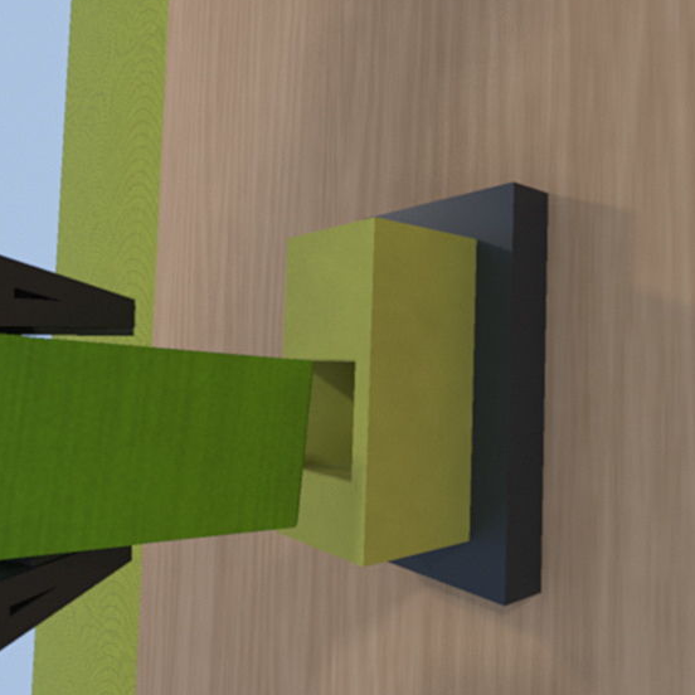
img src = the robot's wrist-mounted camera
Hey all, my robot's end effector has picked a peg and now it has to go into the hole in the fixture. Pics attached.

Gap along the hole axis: 35.7 mm
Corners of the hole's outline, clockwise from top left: (294, 360), (354, 361), (350, 481), (290, 466)
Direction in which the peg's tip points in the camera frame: [0.72, 0.11, 0.69]

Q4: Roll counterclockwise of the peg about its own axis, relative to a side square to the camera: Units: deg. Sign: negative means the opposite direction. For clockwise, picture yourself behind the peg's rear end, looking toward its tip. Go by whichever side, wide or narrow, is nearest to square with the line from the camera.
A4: -6.7
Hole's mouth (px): (320, 416)

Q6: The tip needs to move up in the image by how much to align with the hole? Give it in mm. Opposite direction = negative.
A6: 3.0

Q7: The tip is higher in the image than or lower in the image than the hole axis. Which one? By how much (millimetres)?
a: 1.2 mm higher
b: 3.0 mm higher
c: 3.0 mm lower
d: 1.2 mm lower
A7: c

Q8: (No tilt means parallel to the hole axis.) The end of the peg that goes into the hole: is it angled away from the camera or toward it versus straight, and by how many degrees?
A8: Toward the camera, 1.9°

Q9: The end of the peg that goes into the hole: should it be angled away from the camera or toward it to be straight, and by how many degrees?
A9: Away from the camera, 1.9°
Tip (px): (271, 433)

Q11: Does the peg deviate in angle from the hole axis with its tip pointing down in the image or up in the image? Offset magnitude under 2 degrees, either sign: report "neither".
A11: Down

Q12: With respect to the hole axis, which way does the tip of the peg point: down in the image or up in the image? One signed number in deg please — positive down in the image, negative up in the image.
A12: 3.4
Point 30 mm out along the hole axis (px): (206, 422)

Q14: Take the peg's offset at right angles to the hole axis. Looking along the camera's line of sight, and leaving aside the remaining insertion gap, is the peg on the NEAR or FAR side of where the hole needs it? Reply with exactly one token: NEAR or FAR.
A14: NEAR
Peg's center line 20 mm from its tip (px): (150, 433)
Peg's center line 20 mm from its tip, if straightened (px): (151, 441)
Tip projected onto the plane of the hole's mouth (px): (424, 423)
